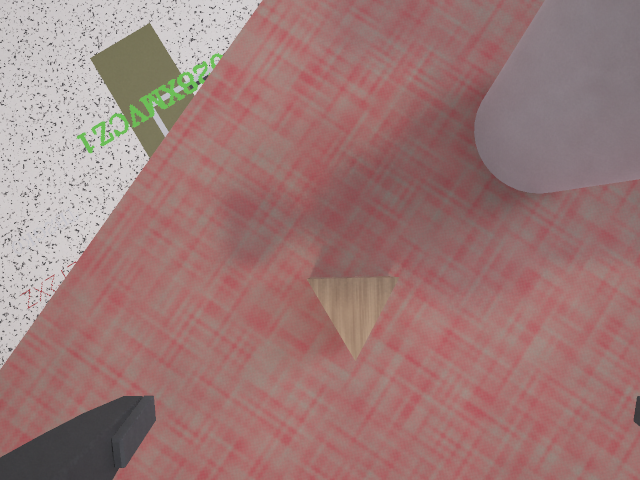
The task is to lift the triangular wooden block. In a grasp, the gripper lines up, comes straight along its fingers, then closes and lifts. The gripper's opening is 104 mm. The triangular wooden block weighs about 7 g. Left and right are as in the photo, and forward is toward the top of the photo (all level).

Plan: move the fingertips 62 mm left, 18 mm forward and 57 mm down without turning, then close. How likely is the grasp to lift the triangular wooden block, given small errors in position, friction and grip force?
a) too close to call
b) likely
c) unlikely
c

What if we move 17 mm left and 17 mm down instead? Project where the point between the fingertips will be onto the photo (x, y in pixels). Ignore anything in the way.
(315, 385)

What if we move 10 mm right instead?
(438, 407)

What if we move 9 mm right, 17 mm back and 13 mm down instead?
(421, 461)

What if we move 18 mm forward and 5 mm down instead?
(388, 322)

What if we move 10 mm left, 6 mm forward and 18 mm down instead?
(342, 361)

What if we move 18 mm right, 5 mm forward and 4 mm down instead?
(470, 381)
